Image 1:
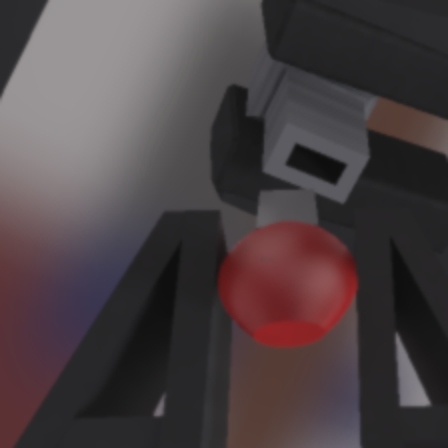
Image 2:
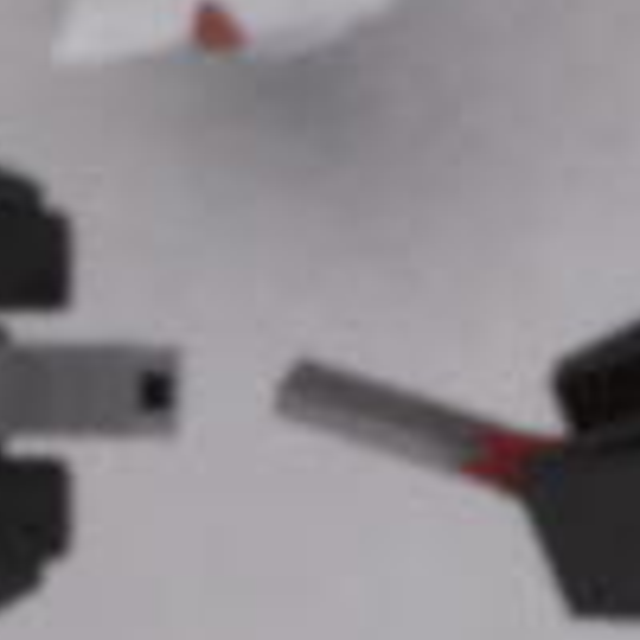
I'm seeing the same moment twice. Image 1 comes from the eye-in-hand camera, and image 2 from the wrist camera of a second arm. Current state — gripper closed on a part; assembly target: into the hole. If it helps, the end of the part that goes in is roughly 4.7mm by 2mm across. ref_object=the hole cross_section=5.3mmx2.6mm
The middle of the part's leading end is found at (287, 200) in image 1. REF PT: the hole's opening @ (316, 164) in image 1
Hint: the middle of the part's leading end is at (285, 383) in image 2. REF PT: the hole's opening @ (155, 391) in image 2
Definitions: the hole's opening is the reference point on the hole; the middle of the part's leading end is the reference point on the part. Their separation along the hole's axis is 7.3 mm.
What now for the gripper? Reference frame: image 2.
Swing the part's tail end 17.7° up in the image and 7.4° toward the camera, pivoting on its tip. Roll it 27.1° clockwise, as seen from its tail end. Move the part 0.6 mm down in the image and 2.6 mm toward the camera. Then slide it straight in.
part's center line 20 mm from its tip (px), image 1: (288, 261)
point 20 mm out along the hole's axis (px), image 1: (320, 289)
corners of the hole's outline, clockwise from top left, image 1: (295, 142), (347, 164), (336, 185), (284, 164)
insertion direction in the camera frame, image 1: [-0.13, -0.60, 0.79]
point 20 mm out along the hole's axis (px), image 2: (479, 396)
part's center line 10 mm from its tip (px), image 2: (440, 436)
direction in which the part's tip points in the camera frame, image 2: [-0.95, -0.31, 0.08]
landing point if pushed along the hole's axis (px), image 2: (171, 382)
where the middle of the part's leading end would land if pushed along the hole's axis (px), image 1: (288, 159)
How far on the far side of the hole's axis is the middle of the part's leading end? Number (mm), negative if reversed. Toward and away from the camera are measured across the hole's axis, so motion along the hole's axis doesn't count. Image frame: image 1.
-0.5
